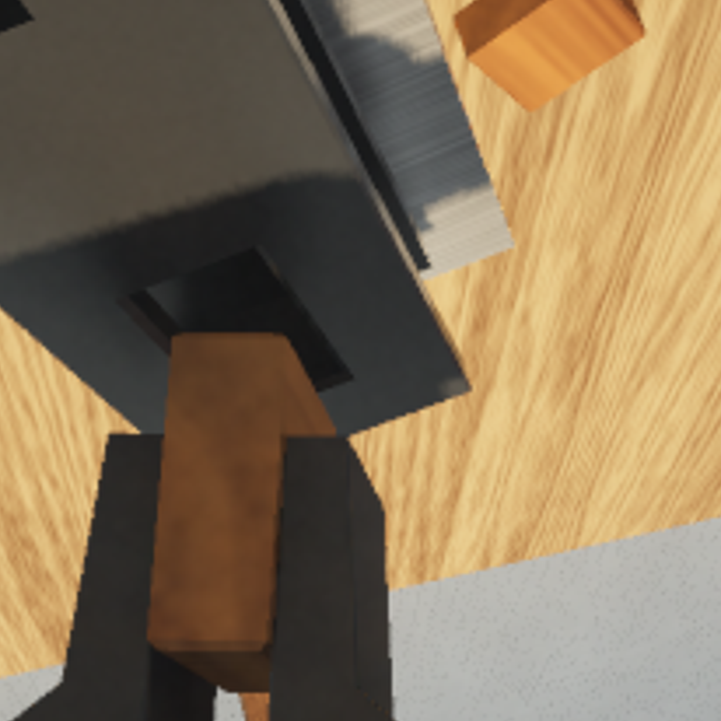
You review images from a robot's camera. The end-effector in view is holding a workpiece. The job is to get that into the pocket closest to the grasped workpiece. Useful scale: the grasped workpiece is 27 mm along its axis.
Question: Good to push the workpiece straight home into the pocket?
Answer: No. Swing the workpiece's tail end 18 degrees right and 8 degrees toward the camera, pivoting on its leading end. Roll it 7 degrees counterclockwise, as seen from its tail end. Then guide it straight in.
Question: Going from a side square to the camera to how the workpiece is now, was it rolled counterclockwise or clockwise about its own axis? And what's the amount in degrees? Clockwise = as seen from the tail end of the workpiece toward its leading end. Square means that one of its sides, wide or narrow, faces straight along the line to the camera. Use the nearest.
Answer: counterclockwise, 15 degrees
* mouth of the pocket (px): [245, 343]
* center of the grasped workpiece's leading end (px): [261, 380]
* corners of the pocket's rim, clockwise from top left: [127, 301], [255, 252], [345, 378], [237, 418]
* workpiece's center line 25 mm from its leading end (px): [243, 648]
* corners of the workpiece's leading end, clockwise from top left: [184, 332], [280, 333], [328, 420], [245, 419]
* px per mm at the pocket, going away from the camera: 5.8
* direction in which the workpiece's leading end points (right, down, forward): [0.02, -0.98, 0.20]
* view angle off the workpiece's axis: 69 degrees
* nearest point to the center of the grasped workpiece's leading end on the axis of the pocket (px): [257, 385]
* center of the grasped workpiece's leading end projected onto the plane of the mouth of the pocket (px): [250, 338]
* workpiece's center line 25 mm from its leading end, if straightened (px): [331, 627]
